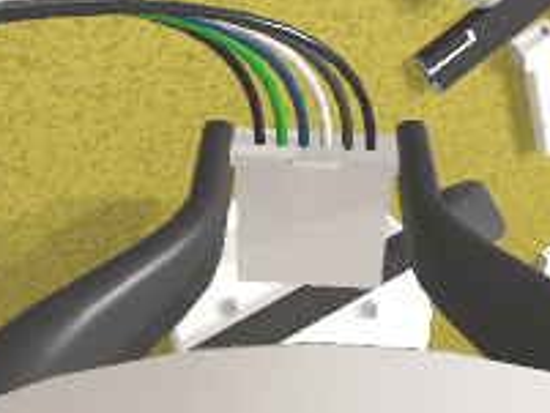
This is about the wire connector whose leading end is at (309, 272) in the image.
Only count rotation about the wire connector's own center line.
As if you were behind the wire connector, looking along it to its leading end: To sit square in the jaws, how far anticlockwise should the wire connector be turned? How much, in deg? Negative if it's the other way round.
2
